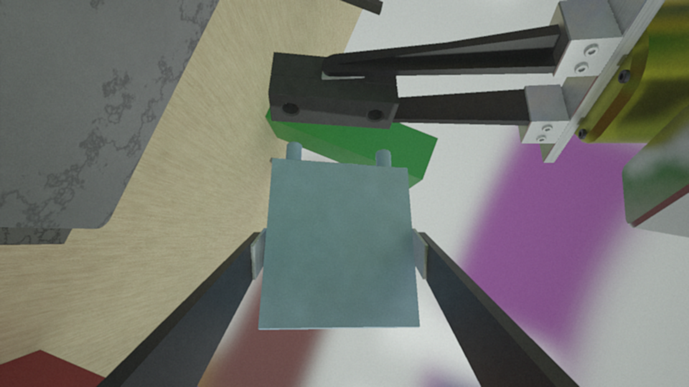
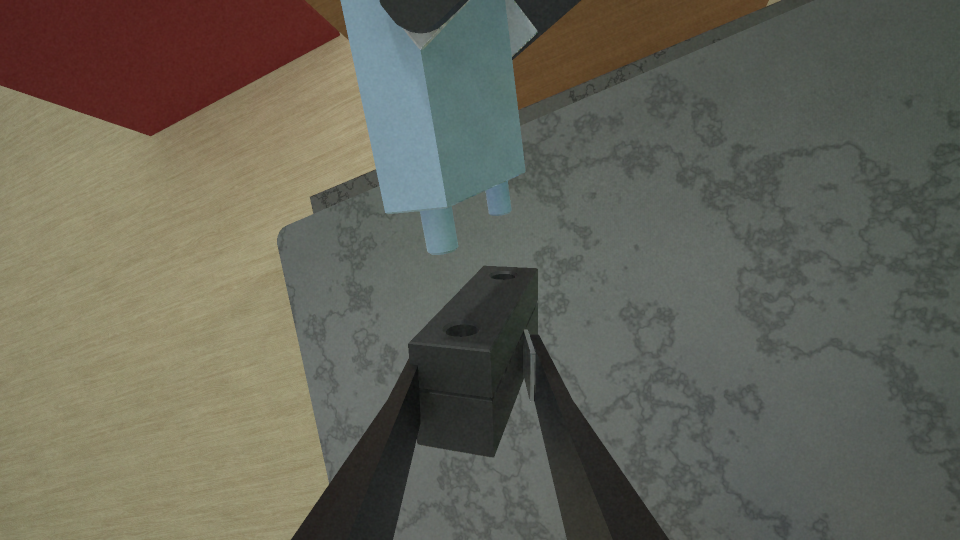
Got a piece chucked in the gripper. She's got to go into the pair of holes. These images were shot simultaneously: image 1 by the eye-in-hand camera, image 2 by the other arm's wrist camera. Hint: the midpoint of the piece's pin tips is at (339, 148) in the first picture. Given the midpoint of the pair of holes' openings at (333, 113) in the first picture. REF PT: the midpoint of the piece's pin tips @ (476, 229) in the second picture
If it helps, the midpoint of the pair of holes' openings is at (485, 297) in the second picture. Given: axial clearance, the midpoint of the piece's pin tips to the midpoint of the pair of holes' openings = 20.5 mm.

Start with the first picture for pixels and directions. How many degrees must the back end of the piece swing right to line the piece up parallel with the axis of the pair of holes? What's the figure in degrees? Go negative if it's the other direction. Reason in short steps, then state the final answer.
Tip at (339, 148)
50 mm back along its center line: (339, 255)
If it were straight, that would be at (339, 251)
The difference has a component of 0.3 px right
At about 2.45 px/mm, that's 0.3 / 2.45 = 0.1 mm
Its back end leans asin(0.1 / 50) = 0° that way
Answer: 0
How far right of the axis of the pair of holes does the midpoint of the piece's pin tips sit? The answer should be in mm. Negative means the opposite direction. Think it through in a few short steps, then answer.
Tip at (339, 148), pair of holes at (333, 113)
Gap along the axis ≈ 20.5 mm
Pushed straight in, it lands at (339, 114)
Its miss has a component of 6.6 px right
Scale that way ≈ 2.01 px/mm
Offset = 6.6 / 2.01 = 3.3 mm
Answer: +3.3
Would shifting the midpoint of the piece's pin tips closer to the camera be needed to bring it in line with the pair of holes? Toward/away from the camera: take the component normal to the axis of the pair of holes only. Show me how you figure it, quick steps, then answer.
The first picture: tip at (339, 148), pair of holes at (333, 113)
The second picture: tip at (476, 229), pair of holes at (485, 297)
Let g be the gap along the axis, d the offset away from the first picture's camera, and s the offset to the right in the first picture
s ≈ 3.3 mm
In the first picture it looks 16.2 mm out along the axis: 0.75 g + 0.66 d - 0.01 s = 16.2
In the second picture it looks -1.8 mm across the axis (right is positive): -0.98 d - 0.2 s = -1.8
Solving: g = 20.6 mm, d = 1.2 mm
Answer: Yes
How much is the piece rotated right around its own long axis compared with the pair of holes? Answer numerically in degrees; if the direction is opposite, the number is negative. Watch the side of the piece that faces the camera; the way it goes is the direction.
+4
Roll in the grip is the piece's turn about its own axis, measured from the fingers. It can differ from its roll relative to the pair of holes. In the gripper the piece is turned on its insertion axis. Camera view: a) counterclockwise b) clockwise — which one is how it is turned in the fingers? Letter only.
b
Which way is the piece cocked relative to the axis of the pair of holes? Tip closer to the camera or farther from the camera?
Closer
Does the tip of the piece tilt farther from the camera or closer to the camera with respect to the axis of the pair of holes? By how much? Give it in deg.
Closer, 6°
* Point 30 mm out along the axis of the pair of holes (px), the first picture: (332, 164)
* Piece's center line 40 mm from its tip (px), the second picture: (451, 68)
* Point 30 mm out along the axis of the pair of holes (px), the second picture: (481, 192)
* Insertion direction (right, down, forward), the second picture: [0.04, 0.95, 0.30]
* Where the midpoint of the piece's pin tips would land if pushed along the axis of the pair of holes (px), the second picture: (479, 301)
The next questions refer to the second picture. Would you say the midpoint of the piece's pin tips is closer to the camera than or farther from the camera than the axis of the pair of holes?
Closer
